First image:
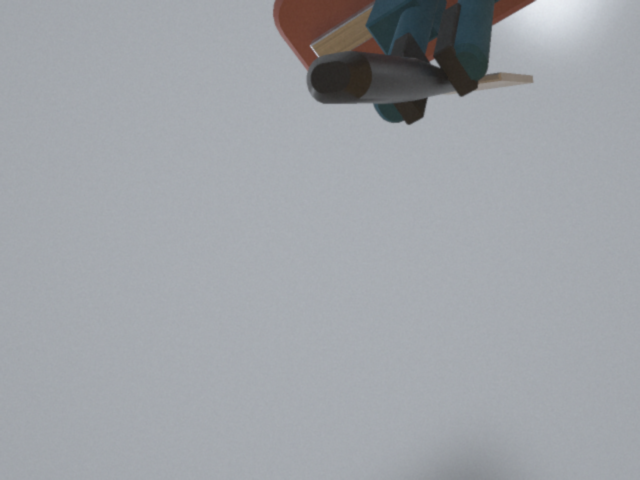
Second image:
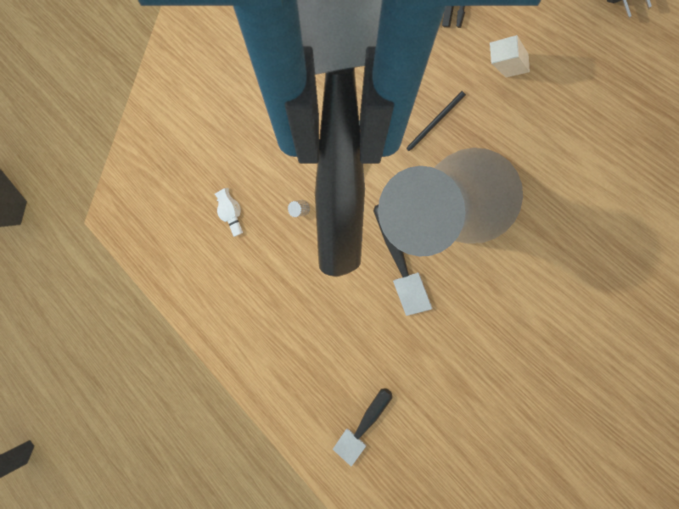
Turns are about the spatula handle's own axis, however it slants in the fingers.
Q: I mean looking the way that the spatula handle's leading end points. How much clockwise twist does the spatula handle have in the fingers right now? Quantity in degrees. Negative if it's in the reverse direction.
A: -19.9
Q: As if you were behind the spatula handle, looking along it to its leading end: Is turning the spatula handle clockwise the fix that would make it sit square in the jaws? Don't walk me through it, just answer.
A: Yes
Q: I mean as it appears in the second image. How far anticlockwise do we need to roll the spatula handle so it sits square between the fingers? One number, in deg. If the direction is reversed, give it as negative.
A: -19.9
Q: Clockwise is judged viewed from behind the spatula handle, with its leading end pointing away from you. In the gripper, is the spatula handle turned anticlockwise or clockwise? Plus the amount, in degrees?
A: Anticlockwise, 19.9°
